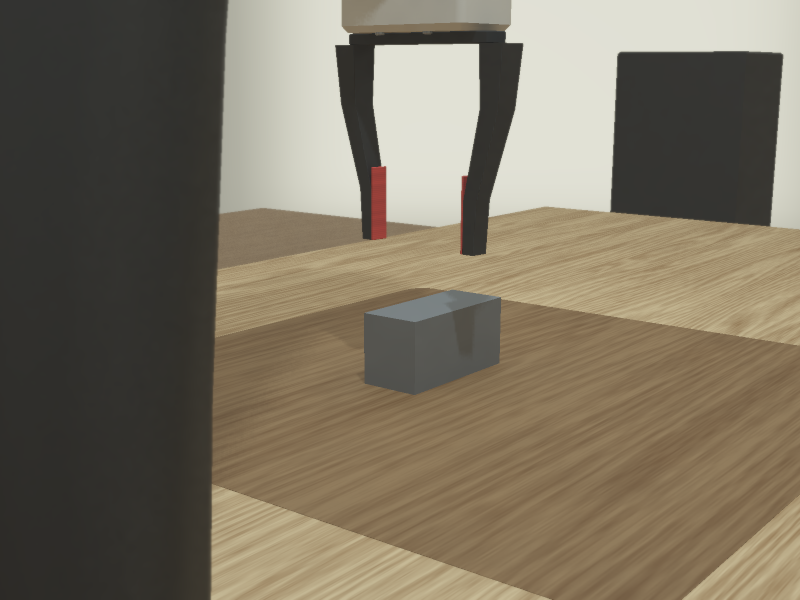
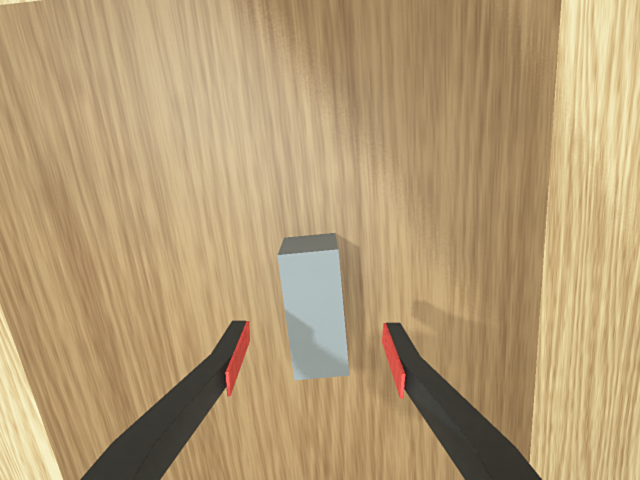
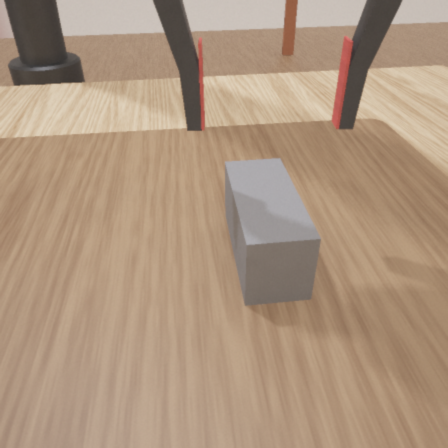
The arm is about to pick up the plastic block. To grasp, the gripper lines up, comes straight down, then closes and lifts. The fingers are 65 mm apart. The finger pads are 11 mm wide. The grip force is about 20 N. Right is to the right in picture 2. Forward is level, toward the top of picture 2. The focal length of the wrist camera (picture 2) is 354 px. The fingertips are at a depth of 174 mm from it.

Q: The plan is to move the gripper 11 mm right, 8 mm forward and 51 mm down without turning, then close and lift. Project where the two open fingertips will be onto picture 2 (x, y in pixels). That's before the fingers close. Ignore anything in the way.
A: (282, 278) and (386, 279)

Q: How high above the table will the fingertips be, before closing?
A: 22 mm

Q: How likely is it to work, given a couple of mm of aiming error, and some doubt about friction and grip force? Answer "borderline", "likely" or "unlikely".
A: borderline

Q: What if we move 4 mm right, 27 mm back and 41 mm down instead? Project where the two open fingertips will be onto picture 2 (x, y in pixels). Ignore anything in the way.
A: (270, 336) and (374, 338)

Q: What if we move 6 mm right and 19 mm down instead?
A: (268, 312) and (387, 314)

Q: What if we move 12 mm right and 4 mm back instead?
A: (274, 337) and (406, 338)

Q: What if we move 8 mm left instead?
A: (234, 330) and (366, 332)

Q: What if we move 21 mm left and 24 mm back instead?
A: (210, 374) and (338, 375)

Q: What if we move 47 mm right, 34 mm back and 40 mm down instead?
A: (340, 347) and (444, 349)

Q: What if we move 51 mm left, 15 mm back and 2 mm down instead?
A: (150, 355) and (279, 357)
